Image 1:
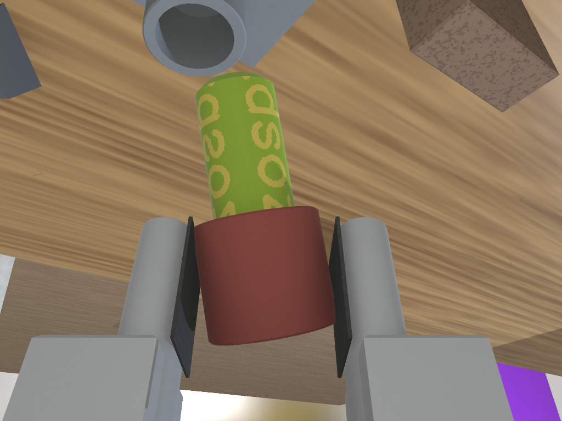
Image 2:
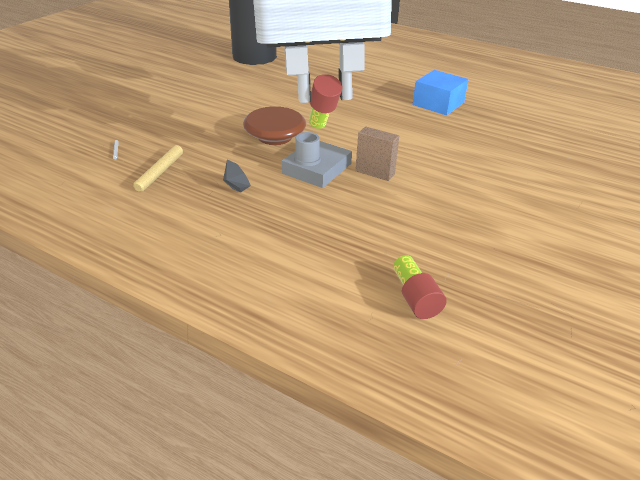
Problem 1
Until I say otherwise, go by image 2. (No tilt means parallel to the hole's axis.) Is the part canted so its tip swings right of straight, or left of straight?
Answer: Left

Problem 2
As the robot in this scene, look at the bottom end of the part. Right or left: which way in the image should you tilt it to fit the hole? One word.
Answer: right

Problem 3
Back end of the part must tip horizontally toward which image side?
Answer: Left

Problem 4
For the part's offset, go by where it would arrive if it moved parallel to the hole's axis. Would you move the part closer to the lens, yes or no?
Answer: Yes

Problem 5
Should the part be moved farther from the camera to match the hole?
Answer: No

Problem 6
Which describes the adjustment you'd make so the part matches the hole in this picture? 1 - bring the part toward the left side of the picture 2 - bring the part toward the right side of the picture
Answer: 1

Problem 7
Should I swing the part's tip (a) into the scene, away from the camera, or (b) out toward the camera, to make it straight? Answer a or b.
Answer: b

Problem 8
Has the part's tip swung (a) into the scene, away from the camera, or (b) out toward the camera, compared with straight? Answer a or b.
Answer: a

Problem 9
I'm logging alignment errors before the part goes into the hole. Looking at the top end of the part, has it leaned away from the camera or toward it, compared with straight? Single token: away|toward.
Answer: toward
